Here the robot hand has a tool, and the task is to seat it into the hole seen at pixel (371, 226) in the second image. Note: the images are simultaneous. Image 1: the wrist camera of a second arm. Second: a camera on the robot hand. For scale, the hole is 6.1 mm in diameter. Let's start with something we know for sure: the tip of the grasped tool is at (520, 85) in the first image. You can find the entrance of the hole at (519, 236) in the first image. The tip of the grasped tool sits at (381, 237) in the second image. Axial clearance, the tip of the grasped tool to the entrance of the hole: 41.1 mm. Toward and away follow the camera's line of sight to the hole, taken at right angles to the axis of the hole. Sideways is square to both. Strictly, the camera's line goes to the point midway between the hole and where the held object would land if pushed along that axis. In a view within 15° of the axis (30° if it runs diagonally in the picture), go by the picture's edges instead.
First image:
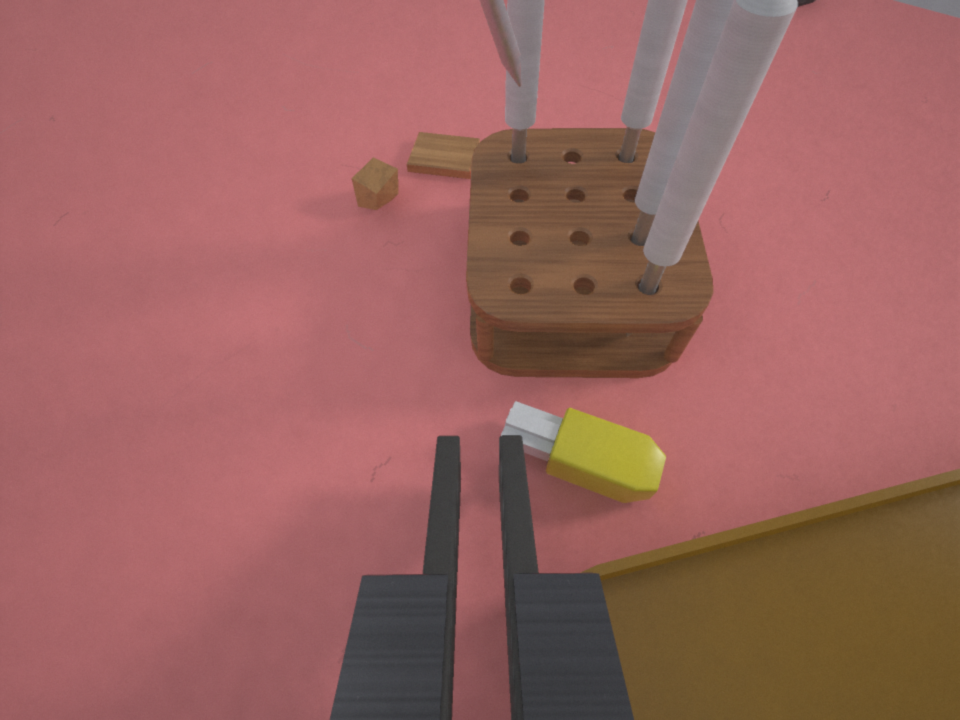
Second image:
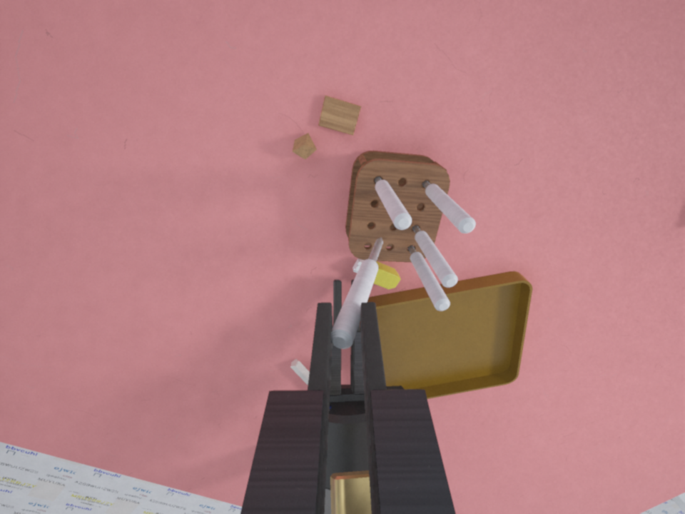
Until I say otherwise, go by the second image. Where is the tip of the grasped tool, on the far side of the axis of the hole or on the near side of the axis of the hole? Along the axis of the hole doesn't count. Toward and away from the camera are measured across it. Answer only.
Near side

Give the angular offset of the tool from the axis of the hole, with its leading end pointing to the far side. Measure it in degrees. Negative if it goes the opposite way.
10

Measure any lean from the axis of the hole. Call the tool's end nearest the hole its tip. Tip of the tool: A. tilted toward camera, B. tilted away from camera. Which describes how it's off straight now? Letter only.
B

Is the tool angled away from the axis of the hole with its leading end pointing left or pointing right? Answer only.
Right
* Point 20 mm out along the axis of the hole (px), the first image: (523, 184)
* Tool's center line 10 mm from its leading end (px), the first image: (506, 46)
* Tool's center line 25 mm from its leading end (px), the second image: (374, 254)
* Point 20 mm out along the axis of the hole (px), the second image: (375, 237)
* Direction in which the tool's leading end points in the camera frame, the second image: [0.25, -0.44, 0.86]
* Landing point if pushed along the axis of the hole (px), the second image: (371, 213)
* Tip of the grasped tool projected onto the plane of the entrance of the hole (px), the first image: (514, 211)

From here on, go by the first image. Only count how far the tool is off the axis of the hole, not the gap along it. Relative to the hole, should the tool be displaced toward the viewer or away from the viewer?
Toward the viewer

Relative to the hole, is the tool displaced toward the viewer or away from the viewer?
Away from the viewer

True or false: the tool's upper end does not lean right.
true

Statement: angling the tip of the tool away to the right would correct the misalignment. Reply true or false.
false
